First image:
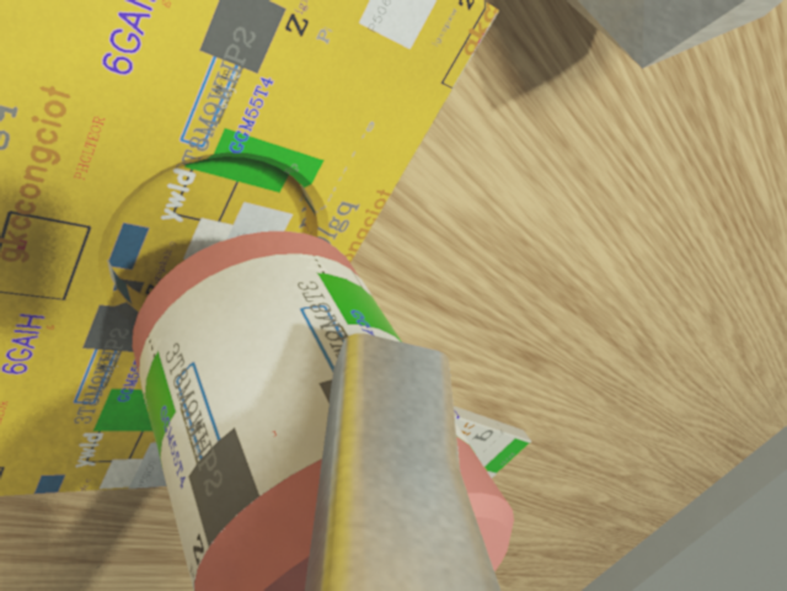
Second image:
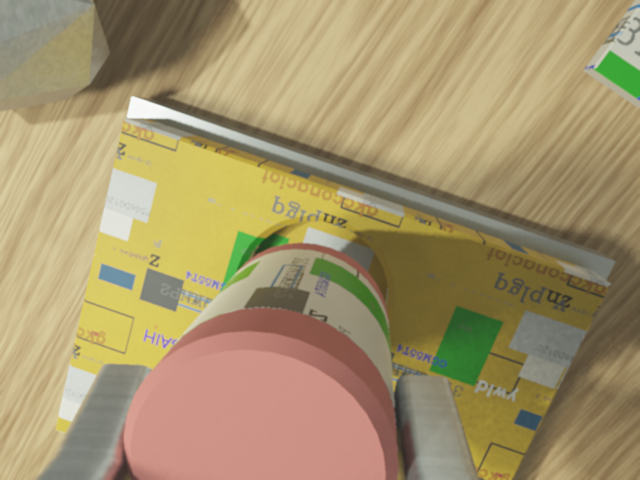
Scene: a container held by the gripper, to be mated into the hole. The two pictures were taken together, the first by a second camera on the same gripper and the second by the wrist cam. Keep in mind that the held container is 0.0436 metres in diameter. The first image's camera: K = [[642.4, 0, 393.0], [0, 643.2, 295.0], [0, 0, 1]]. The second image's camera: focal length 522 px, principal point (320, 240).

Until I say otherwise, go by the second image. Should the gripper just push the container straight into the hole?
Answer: Yes. It's lined up and straight, so push it straight in.
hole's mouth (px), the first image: (222, 255)
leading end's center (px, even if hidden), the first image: (251, 319)
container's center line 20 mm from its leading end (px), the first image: (285, 395)
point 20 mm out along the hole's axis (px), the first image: (250, 316)
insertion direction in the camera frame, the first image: [-0.44, -0.63, 0.64]
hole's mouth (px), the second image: (313, 295)
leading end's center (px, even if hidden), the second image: (304, 321)
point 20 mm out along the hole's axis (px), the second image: (304, 320)
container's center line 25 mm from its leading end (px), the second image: (289, 365)
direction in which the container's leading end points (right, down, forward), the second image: [0.10, -0.23, 0.97]
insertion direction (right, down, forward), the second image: [0.10, -0.23, 0.97]
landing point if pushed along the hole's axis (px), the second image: (313, 295)
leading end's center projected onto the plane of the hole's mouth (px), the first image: (222, 255)
